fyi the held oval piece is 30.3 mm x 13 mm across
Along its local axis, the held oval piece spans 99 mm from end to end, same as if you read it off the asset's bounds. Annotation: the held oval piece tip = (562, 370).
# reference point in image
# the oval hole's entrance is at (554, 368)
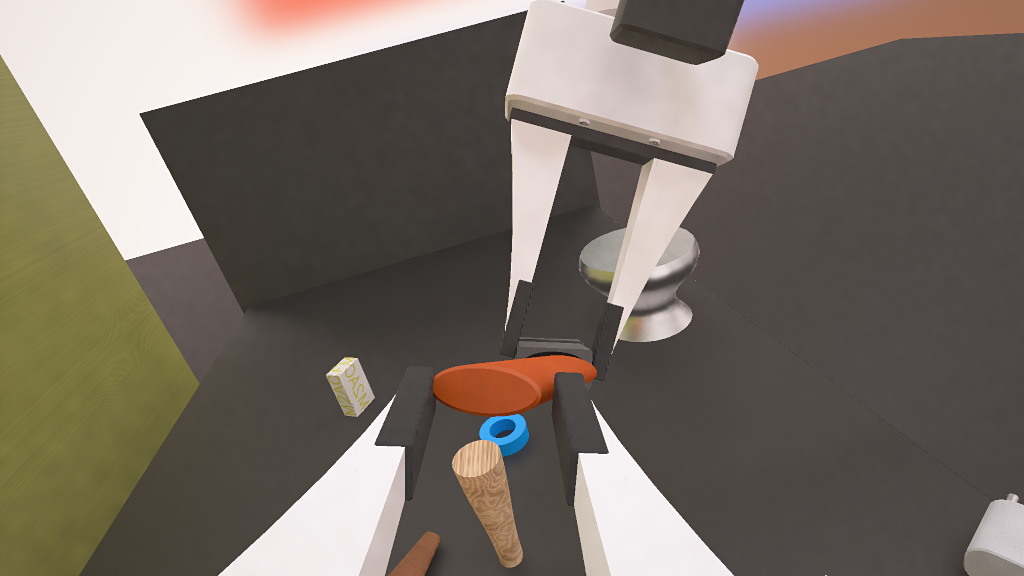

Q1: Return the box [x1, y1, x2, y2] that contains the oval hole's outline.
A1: [520, 351, 587, 384]
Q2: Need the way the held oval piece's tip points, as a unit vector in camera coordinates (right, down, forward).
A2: [0.29, 0.10, 0.95]
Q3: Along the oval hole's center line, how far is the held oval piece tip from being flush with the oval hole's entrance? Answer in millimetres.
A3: Can't tell exactly from nearly end-on: roughly 14 to 41 mm. A side view would help.
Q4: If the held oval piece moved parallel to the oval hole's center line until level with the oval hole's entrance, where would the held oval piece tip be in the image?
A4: (555, 362)
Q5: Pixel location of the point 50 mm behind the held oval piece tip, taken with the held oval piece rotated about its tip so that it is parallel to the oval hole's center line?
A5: (579, 391)
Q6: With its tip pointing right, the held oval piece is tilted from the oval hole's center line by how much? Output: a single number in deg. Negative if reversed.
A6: 19
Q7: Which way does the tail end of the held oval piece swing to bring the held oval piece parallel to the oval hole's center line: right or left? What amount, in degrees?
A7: right, 19°
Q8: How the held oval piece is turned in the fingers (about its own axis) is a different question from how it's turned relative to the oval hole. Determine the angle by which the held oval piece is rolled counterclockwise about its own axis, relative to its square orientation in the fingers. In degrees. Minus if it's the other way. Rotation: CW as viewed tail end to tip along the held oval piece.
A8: -1
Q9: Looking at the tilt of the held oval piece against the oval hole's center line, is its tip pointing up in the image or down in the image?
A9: down
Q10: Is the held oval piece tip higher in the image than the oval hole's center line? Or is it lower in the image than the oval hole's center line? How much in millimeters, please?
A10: higher, 3 mm
